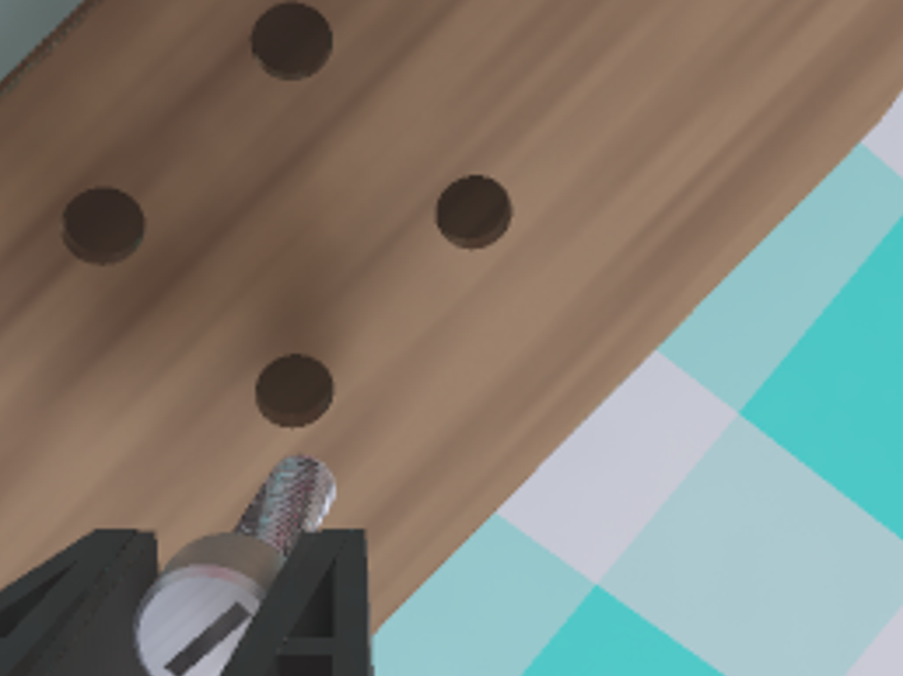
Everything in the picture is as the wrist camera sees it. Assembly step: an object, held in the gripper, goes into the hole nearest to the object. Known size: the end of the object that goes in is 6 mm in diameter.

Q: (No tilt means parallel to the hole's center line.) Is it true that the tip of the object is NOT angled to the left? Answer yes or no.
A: yes
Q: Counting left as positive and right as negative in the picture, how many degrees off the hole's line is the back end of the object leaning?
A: 17°
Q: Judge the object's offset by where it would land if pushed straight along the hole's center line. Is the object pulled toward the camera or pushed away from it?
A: pushed
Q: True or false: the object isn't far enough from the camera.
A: False
